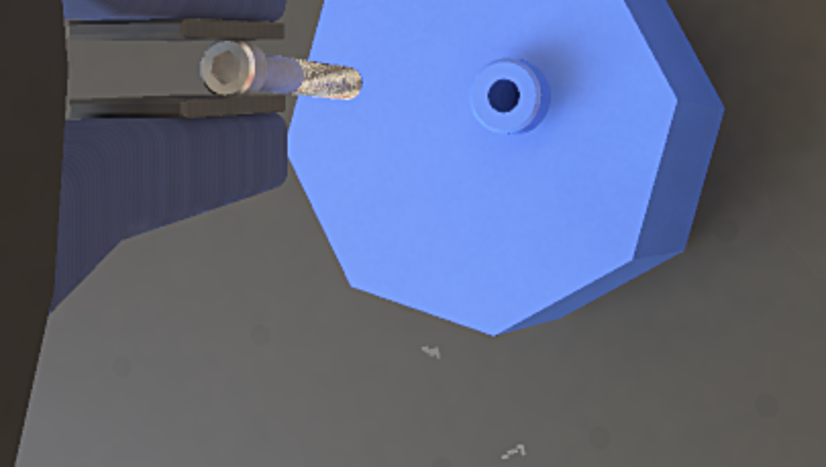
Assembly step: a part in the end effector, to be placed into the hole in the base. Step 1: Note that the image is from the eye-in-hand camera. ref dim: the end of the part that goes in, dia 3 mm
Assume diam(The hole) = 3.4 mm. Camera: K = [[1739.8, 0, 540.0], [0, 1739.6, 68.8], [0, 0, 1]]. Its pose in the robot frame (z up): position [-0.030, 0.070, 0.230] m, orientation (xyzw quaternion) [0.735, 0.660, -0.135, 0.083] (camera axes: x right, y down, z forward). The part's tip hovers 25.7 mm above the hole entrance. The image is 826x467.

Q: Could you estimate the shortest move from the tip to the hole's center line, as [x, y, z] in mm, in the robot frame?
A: [0.6, 5.5, 0.0]
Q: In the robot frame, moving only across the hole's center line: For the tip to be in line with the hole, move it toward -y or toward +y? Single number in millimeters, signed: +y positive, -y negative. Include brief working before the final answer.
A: Move toward the bottom of the picture ≈ -0.7 mm, along [0.97, -0.23, 0.00]
Move away from the viewer ≈ -5.5 mm, along [-0.23, -0.97, 0.00]
y: -0.7 × -0.23 + -5.5 × -0.97 = 5.5 mm
Answer: 5.5
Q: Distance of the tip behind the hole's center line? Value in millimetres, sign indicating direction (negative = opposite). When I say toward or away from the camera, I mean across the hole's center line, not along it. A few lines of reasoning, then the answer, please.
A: Tip at [347, 83], hole at [503, 95]
Gap along the axis ≈ 25.7 mm
Pushed straight in, it lands at [452, 95]
Its miss has a component of 51.3 px away from the viewer
Scale that way ≈ 9.28 px/mm
Offset = 51.3 / 9.28 = 5.5 mm
Answer: 5.5
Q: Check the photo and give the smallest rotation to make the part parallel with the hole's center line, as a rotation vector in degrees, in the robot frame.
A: [0, 0, 0]
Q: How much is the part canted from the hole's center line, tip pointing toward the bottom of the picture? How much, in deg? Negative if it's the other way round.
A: 0
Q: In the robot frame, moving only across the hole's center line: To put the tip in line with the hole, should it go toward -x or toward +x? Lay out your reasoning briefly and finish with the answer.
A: Move toward the bottom of the picture ≈ -0.7 mm, along [0.97, -0.23, 0.00]
Move away from the viewer ≈ -5.5 mm, along [-0.23, -0.97, 0.00]
x: -0.7 × 0.97 + -5.5 × -0.23 = 0.6 mm
Answer: +x
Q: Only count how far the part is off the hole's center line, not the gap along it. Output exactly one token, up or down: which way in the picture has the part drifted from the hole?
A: down
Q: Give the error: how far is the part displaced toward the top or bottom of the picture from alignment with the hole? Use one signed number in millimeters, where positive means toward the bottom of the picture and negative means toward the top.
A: +0.7 mm
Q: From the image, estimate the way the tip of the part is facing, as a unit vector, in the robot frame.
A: [0.00, 0.00, -1.00]
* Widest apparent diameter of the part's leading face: 34 px
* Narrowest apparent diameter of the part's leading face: 31 px
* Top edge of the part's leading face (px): [350, 66]
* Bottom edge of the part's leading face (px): [345, 100]
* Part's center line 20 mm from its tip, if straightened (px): [240, 70]
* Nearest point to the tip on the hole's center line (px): [406, 83]
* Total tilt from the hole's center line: 0°
